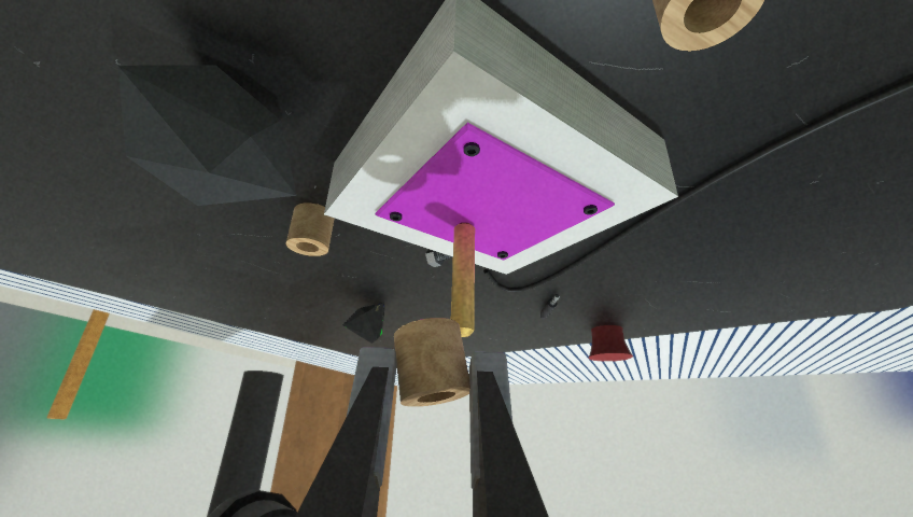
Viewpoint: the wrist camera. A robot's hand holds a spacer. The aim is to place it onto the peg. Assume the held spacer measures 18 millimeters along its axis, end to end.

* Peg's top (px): (462, 335)
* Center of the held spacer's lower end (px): (426, 330)
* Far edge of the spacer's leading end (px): (428, 341)
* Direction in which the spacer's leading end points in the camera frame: [-0.17, -0.85, 0.50]
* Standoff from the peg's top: 3.2 mm
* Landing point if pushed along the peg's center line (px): (427, 319)
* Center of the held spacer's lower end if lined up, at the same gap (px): (461, 345)
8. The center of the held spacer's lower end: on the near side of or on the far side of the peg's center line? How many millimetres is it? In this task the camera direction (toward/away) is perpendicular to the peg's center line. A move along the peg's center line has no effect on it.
Near side, 16.0 mm
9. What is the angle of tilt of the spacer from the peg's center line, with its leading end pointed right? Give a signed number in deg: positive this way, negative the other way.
-11
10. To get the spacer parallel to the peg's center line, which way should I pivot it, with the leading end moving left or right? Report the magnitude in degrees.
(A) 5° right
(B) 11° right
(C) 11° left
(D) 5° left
B
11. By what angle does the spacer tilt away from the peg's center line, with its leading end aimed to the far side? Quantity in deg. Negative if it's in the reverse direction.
6
